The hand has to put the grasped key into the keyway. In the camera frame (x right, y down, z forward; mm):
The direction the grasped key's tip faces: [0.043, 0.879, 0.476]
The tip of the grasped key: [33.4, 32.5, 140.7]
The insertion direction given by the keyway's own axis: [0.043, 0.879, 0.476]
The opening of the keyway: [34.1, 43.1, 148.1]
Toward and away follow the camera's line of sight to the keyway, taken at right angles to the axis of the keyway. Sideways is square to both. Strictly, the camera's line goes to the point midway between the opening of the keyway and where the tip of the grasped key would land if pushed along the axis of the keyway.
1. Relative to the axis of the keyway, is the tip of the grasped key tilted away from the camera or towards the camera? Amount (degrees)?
0.0°
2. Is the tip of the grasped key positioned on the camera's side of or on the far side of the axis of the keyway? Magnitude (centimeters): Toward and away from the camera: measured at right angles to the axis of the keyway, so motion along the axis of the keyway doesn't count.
0.14 cm to the camera's side
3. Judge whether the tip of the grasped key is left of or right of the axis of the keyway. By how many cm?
0.03 cm right
